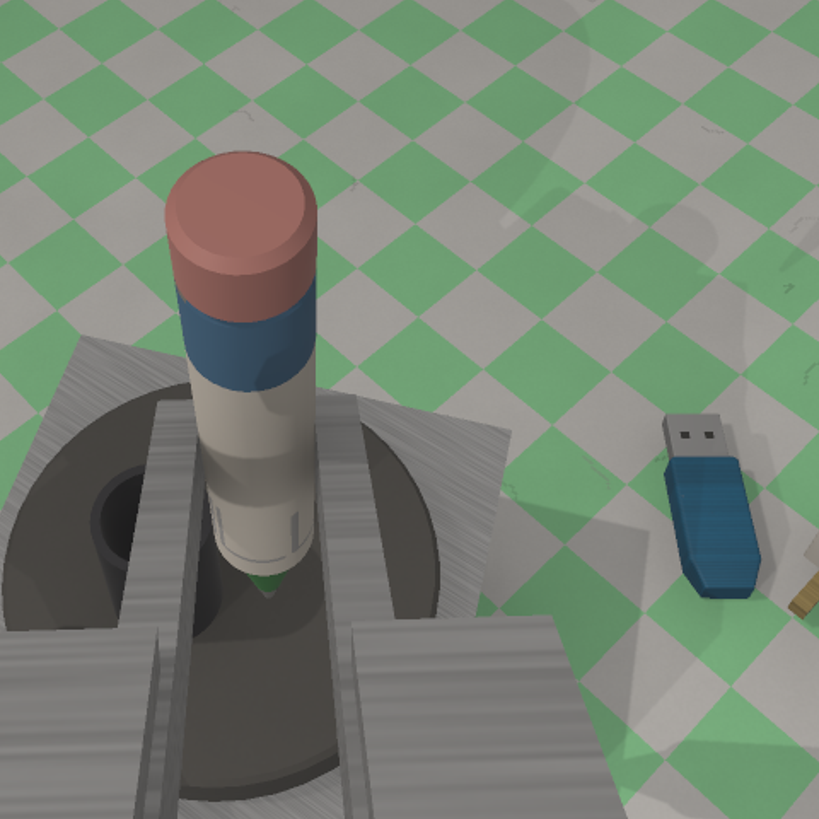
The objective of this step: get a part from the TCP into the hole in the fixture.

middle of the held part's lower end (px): [268, 593]
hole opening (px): [151, 517]
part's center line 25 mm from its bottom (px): [263, 525]
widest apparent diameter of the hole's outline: 103 px
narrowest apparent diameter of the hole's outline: 91 px
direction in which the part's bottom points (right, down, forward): [0.03, 0.55, 0.83]
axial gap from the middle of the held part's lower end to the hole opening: 2.1 mm
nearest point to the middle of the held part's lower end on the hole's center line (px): [149, 510]
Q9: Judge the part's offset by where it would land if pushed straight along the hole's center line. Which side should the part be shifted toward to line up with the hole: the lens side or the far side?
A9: the far side
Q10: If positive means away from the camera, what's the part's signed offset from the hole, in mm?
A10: -16.0 mm
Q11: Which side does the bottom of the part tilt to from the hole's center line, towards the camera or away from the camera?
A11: away
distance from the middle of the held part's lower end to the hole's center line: 21.9 mm
